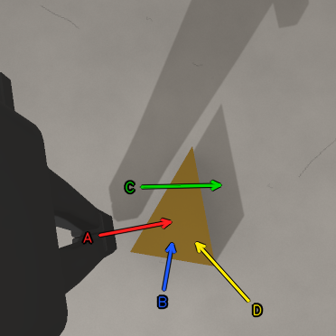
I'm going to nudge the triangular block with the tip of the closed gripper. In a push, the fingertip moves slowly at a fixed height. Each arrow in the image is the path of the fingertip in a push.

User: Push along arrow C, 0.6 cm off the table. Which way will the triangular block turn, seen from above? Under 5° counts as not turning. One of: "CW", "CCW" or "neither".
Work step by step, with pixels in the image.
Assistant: The push goes from (142, 186) to (219, 185).
In the image, it goes mostly right.
The center of mass is at (180, 221).
The push's line passes above the center of mass.
Pushing right, above the center of mass, turns it clockwise.
Answer: CW
